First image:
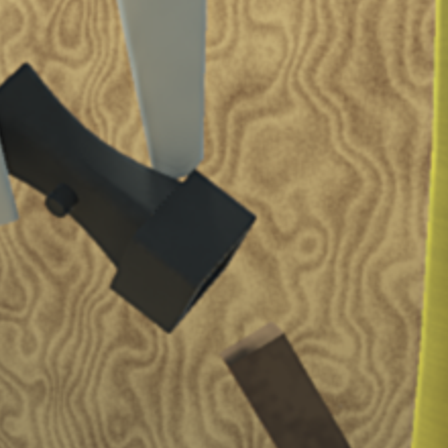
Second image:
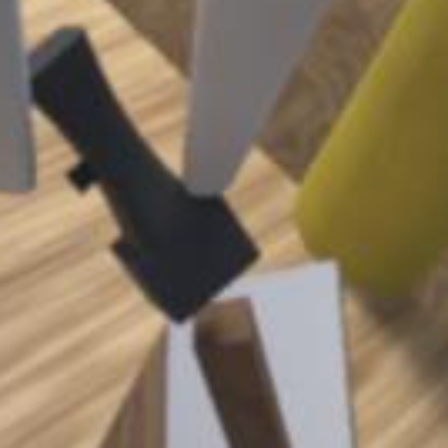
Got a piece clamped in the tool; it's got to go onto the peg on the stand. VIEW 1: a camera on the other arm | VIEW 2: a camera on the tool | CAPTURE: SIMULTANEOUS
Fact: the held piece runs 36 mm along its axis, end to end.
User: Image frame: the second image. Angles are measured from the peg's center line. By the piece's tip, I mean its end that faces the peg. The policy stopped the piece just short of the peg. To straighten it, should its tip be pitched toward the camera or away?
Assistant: Its tip should be pitched away from the camera.
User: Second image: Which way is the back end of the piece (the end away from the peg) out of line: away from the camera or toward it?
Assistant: Away from the camera
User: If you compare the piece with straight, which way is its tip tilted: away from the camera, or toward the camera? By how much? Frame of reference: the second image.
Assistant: Toward the camera, 21 degrees
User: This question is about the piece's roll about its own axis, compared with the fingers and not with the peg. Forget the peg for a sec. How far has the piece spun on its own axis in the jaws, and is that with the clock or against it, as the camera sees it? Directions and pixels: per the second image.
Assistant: 19 degrees against the clock
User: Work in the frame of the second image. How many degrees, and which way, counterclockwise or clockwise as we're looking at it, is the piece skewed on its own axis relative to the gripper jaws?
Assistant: 19 degrees counterclockwise
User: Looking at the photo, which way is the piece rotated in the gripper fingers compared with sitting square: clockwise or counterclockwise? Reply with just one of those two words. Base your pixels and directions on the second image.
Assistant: counterclockwise
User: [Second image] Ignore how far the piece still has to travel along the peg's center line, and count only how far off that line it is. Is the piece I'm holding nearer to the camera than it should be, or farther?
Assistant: It's nearer than it should be.
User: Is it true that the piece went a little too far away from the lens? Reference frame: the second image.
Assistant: No
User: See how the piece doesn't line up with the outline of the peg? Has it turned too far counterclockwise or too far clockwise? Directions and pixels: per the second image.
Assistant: counterclockwise
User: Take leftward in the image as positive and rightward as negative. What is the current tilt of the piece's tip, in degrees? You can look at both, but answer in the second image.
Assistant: -16°
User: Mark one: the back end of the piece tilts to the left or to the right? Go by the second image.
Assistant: left
